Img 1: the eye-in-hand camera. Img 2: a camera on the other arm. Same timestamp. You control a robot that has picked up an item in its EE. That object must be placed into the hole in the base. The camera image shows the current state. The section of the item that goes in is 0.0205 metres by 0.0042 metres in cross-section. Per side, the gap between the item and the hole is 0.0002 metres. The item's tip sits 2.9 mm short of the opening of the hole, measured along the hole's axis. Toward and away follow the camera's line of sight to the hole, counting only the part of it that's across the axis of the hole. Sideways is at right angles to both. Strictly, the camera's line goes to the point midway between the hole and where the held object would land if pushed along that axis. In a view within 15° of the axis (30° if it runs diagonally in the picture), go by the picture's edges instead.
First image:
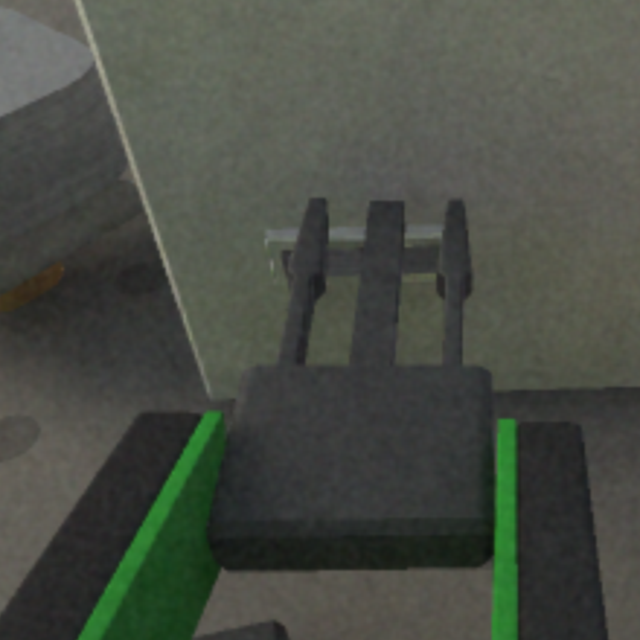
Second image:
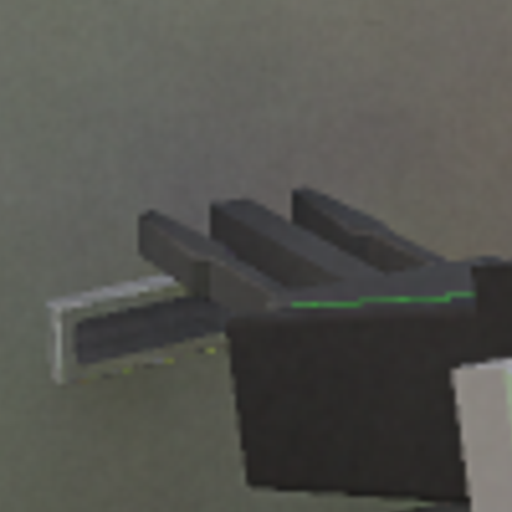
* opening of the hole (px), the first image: [363, 261]
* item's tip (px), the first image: [387, 212]
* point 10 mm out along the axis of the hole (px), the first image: [355, 314]
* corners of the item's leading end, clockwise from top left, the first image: [308, 197], [464, 199], [464, 227], [312, 225]
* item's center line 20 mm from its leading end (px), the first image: [376, 327]
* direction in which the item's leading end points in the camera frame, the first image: [-0.06, -0.67, 0.74]
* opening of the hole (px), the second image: [174, 321]
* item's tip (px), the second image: [225, 220]
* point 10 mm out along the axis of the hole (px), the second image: [223, 353]
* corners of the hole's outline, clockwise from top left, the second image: [73, 321], [270, 275], [271, 320], [76, 367]
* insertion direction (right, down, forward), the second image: [-0.52, -0.24, 0.82]
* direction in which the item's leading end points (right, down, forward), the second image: [-0.53, -0.24, 0.81]
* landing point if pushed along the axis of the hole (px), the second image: [211, 212]
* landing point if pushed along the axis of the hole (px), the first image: [389, 198]
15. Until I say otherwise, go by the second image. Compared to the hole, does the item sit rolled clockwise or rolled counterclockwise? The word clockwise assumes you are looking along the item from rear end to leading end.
clockwise
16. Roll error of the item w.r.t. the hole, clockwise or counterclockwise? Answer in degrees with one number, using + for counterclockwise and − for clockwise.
-4
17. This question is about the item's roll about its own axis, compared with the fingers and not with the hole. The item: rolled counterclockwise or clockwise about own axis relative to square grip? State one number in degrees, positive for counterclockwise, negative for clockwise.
0
